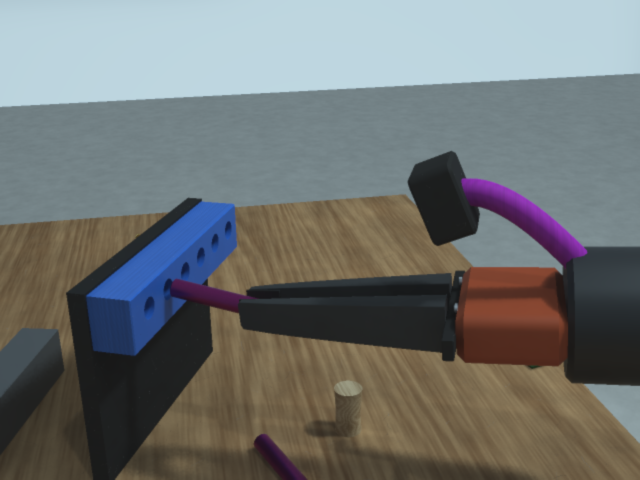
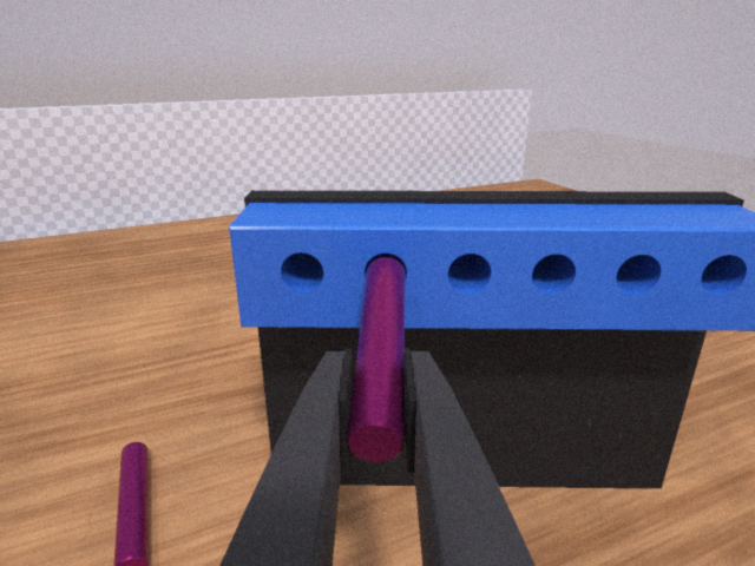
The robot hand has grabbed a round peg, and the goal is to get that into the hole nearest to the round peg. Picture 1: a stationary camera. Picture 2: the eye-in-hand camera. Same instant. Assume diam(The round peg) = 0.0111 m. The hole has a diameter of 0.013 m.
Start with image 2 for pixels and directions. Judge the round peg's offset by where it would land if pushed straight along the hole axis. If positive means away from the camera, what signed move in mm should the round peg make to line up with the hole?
+1.5 mm

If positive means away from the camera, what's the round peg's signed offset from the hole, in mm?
-1.5 mm

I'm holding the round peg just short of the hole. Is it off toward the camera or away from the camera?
It's off toward the camera.

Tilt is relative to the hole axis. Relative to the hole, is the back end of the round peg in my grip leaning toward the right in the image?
No

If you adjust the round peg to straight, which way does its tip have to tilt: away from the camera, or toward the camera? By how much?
Away from the camera, 7.8 degrees

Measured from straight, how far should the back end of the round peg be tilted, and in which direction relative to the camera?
7.8°, toward the camera
